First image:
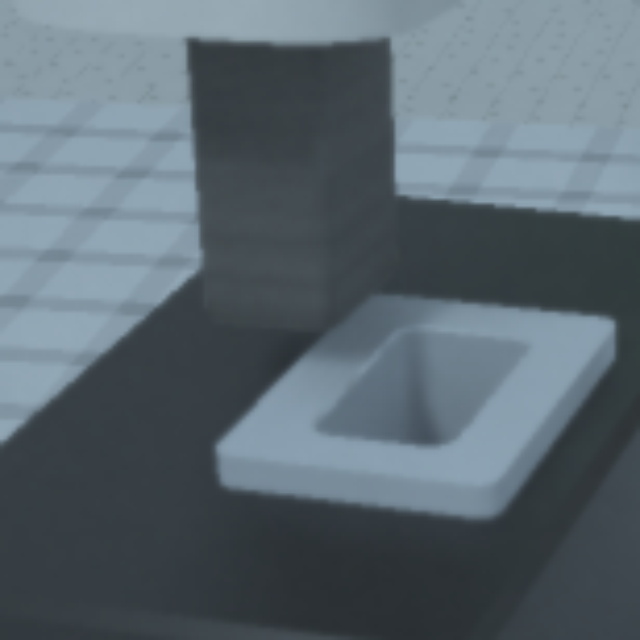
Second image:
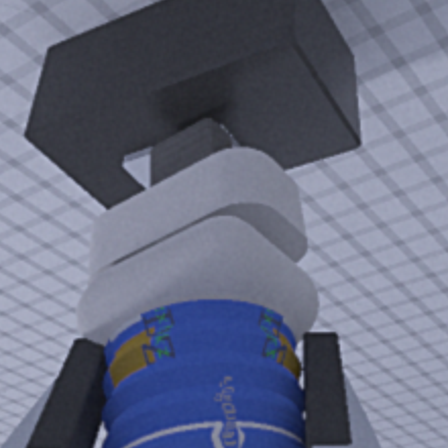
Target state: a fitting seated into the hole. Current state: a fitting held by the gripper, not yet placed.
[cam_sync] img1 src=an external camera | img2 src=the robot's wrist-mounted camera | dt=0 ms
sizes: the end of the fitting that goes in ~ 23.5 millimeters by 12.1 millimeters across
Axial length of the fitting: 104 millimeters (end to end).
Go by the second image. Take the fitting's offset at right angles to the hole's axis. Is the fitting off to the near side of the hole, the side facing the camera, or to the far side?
near
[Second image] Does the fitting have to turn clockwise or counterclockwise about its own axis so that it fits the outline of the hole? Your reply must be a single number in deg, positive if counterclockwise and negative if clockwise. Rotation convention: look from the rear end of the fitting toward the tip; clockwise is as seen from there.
-6
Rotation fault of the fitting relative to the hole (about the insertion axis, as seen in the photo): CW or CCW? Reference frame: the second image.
CCW
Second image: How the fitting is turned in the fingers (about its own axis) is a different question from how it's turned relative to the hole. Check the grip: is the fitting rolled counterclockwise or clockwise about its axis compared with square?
Counterclockwise
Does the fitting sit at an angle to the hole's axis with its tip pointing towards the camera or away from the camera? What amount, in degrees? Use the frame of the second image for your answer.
Away, 4 deg
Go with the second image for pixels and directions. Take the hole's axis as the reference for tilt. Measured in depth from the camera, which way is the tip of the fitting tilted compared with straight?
Away from the camera
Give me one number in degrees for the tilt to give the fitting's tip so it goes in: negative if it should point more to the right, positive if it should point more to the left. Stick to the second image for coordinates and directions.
-6°
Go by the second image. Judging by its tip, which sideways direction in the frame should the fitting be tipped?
Right
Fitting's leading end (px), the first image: [305, 296]
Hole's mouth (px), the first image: [425, 382]
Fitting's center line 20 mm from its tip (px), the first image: [294, 67]
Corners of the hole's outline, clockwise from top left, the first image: [405, 324], [535, 338], [446, 447], [306, 430]
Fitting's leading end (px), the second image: [190, 143]
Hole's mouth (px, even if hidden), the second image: [190, 170]
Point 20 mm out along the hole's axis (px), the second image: [185, 222]
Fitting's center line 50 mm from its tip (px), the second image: [198, 283]
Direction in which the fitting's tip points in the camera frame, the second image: [-0.10, -0.72, 0.68]
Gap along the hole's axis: 3 mm
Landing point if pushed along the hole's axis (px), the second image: [191, 135]
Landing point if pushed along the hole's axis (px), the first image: [308, 327]
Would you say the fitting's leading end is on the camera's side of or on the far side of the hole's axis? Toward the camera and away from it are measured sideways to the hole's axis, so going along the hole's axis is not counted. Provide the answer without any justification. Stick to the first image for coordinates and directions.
Far side
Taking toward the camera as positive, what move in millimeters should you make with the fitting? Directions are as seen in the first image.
14 mm
